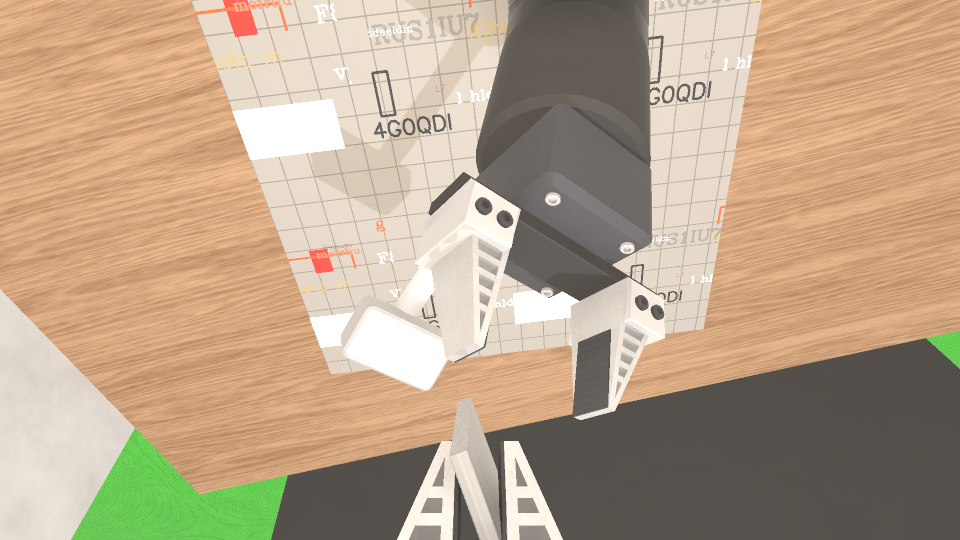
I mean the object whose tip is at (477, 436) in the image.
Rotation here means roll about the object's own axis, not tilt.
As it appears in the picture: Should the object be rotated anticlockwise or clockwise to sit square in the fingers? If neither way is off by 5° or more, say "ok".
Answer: clockwise

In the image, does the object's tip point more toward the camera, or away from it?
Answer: away

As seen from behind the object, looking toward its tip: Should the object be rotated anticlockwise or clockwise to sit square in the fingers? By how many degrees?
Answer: 20° clockwise

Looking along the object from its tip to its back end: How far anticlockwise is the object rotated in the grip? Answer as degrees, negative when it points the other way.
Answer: -20

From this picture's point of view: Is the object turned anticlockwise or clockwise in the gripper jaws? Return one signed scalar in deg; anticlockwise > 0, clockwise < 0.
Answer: 20
